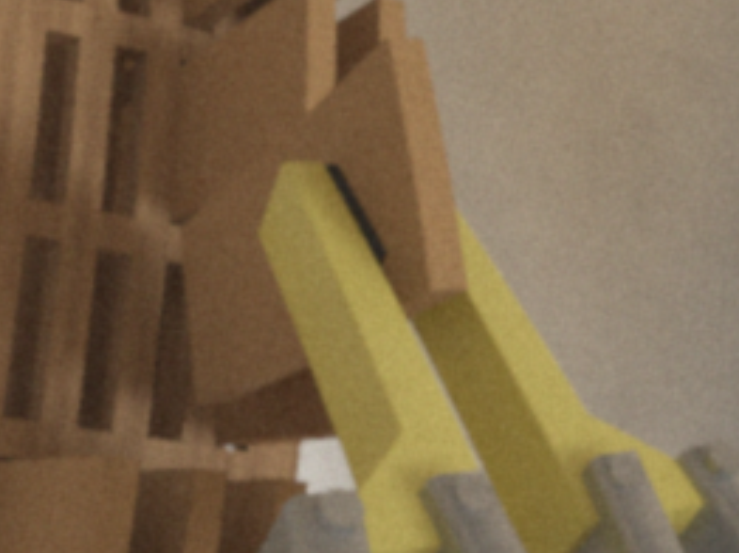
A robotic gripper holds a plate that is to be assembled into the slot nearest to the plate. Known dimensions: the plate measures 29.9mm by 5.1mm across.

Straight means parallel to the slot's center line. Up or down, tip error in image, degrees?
Down 6.7°

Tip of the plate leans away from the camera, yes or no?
Yes

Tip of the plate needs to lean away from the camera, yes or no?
No

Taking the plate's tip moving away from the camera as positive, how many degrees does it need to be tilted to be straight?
-4.7°

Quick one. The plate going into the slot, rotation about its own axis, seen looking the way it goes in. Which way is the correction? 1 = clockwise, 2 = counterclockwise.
1

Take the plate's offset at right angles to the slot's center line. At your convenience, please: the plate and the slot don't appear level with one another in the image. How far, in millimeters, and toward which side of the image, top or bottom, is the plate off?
Toward the top, 4.7 mm
